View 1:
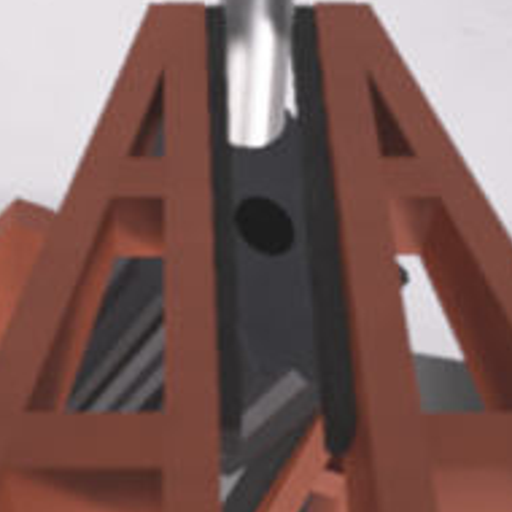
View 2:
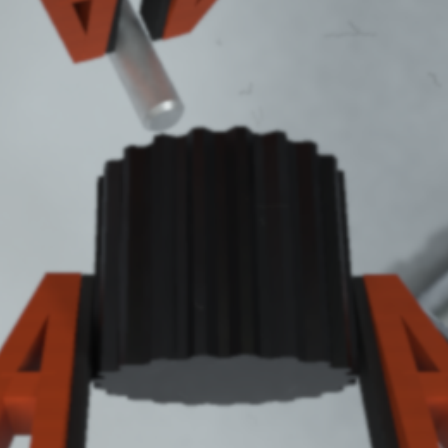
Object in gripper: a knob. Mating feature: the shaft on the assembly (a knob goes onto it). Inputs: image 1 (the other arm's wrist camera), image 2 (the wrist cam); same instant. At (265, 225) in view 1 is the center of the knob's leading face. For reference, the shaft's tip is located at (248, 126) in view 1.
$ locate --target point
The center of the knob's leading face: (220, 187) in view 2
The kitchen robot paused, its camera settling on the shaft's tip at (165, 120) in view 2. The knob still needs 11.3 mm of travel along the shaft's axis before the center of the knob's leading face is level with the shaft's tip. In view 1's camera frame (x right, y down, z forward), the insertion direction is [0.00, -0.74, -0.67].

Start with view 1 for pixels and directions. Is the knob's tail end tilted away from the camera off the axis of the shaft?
yes

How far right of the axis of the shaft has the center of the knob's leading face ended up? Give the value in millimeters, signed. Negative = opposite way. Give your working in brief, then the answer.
Leading end at (265, 225), shaft at (248, 126)
Gap along the axis ≈ 11.3 mm
Pushed straight on, it lands at (273, 134)
Its miss has a component of 25.2 px right
Scale that way ≈ 12.55 px/mm
Offset = 25.2 / 12.55 = 2.0 mm
So: 2.0

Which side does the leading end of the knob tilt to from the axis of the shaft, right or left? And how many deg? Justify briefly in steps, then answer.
Leading end at (265, 225)
20 mm back along its center line: (173, 329)
If it were straight, that would be at (253, 356)
The difference has a component of 82.4 px left
At about 10.29 px/mm, that's 82.4 / 10.29 = 8.0 mm
Its tail end leans asin(8.0 / 20) = 24° that way, so its leading end points right
So: right, 24°

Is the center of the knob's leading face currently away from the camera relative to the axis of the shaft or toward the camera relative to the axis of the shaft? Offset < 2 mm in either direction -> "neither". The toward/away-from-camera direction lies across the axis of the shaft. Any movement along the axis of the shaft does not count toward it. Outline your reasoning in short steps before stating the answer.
View 1: leading end at (265, 225), shaft at (248, 126)
View 2: leading end at (220, 187), shaft at (165, 120)
Let g be the gap along the axis, d the offset away from view 1's camera, and s the offset to the right in view 1
s ≈ 2.0 mm
In view 1 it looks 8.4 mm out along the axis: 0.69 g - 0.72 d + 0.01 s = 8.4
In view 2 it looks 9.6 mm out along the axis: 0.86 g + 0.49 d + 0.12 s = 9.6
Solving: g = 11.3 mm, d = -0.8 mm
So: neither

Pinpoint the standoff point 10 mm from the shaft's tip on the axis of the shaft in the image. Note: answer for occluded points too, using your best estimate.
(242, 207)

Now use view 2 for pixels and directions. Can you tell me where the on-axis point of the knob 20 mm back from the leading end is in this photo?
(223, 356)

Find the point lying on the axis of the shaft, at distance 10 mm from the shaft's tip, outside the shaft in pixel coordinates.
(199, 187)

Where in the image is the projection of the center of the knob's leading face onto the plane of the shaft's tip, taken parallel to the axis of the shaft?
(180, 111)

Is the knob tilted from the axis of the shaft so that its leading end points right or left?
right

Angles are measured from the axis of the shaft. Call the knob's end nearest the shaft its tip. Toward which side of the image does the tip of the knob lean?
Right
